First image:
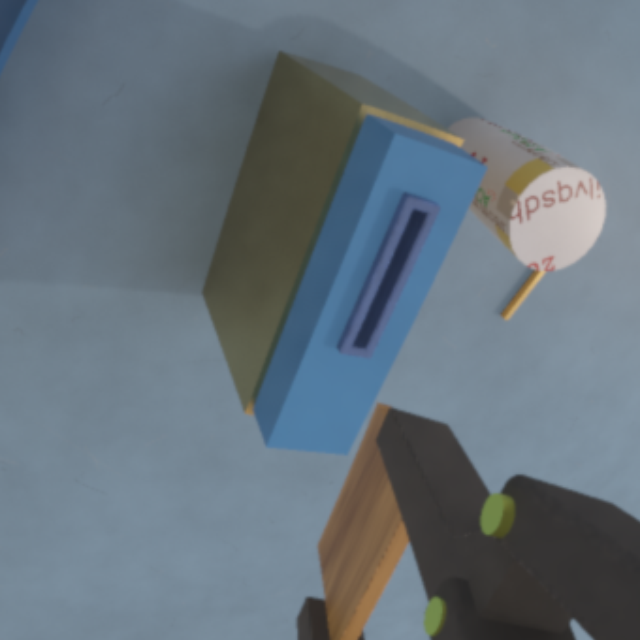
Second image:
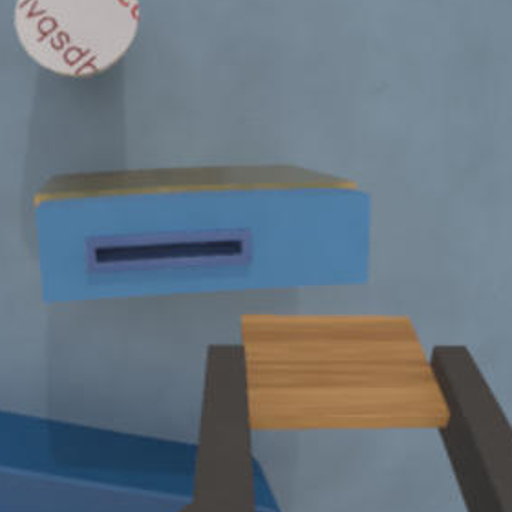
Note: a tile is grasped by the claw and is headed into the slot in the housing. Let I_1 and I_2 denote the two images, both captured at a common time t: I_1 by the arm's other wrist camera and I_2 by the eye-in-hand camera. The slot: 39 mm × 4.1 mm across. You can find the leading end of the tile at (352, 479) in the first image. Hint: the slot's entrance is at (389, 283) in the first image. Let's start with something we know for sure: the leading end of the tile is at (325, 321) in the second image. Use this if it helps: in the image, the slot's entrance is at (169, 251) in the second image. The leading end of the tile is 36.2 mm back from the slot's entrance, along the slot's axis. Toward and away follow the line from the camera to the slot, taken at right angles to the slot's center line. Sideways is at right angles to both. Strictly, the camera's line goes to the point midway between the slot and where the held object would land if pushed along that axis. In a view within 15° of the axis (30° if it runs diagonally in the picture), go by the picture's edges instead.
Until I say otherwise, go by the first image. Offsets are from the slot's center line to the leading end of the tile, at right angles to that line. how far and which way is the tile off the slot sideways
30.2 mm left
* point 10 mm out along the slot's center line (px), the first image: (405, 304)

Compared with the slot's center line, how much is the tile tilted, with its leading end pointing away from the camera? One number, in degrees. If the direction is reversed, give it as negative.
+17
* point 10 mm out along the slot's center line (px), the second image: (173, 259)
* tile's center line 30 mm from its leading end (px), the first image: (374, 566)
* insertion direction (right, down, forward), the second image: [-0.13, -0.35, 0.93]
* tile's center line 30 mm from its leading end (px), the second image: (346, 405)
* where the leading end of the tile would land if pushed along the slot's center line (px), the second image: (285, 282)
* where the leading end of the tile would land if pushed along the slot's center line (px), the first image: (306, 381)
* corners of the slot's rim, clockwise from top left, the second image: (95, 248), (242, 240), (242, 255), (96, 264)
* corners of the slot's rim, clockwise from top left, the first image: (414, 209), (428, 214), (366, 350), (352, 347)

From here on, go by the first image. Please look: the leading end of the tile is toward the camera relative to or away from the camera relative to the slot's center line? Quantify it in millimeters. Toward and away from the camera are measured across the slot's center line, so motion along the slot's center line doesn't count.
away, 13.3 mm

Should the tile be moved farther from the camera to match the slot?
No

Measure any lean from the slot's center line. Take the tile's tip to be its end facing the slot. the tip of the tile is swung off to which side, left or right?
right

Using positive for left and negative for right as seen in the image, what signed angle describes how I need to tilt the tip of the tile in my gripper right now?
3°

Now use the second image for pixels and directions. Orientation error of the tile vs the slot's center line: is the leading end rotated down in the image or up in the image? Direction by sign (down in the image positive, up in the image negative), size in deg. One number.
-15

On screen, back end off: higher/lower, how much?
Lower, 15°

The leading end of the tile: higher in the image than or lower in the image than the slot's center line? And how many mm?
lower, 9.4 mm

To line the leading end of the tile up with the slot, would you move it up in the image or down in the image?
up
